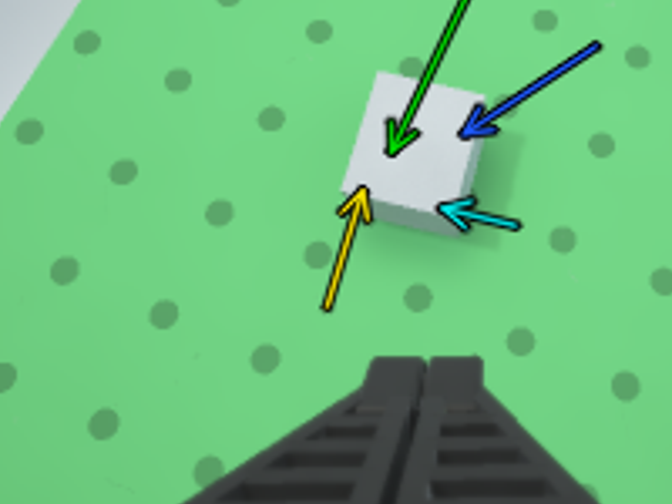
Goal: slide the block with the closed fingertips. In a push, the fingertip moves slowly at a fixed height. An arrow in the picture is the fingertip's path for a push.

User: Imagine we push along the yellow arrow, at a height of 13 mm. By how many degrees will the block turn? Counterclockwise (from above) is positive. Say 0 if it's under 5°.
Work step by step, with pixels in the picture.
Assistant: The push goes from (326, 307) to (362, 190).
In the picture, it goes mostly up.
The center of mass is at (419, 156).
The push's line passes left of the center of mass.
Pushing up, left of the center of mass, turns it clockwise.
Answer: -10
